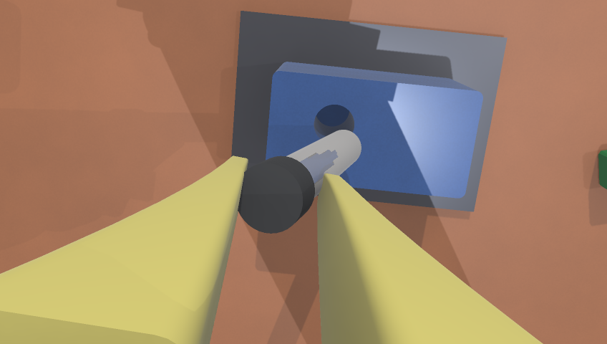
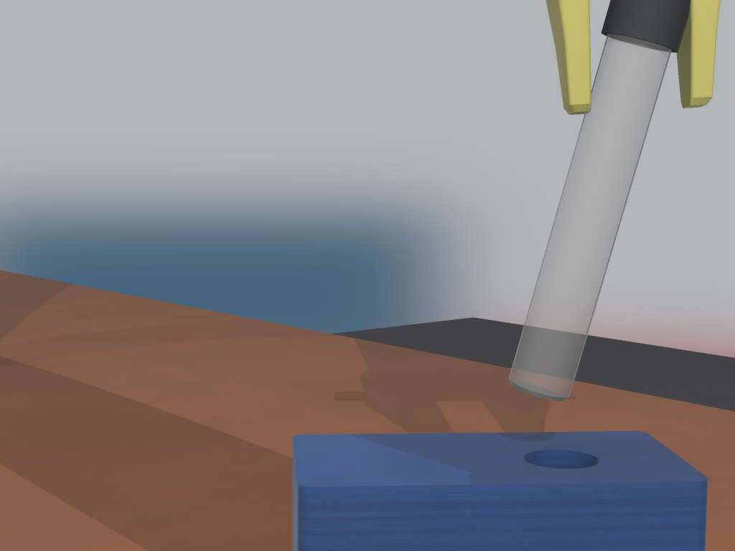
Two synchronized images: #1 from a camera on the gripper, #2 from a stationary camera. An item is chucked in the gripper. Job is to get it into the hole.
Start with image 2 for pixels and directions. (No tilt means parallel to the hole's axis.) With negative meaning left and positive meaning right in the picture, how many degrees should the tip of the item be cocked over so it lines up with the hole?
14°

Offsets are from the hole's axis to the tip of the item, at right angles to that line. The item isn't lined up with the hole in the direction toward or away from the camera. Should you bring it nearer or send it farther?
Nearer

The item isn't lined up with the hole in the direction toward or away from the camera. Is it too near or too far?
Too far

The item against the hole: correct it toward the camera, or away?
toward the camera

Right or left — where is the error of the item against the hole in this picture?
Left

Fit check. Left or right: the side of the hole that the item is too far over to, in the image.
Left

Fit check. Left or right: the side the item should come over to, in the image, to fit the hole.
Right
